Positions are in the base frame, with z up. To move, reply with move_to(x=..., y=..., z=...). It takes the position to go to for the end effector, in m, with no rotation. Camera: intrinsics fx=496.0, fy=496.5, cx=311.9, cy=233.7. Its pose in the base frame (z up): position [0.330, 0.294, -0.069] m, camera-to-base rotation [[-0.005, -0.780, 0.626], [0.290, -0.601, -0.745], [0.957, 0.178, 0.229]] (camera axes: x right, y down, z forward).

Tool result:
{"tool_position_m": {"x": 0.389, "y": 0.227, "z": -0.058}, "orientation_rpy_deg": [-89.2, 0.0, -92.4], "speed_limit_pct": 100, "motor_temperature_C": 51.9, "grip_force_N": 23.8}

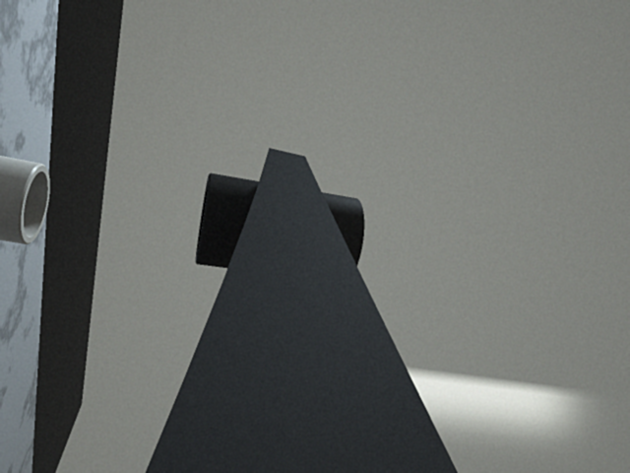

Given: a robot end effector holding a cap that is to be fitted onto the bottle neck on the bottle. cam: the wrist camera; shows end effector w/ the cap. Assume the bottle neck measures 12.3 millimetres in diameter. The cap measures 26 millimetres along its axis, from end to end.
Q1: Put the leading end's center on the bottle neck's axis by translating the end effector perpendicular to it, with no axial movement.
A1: move_to(x=0.384, y=0.229, z=-0.058)
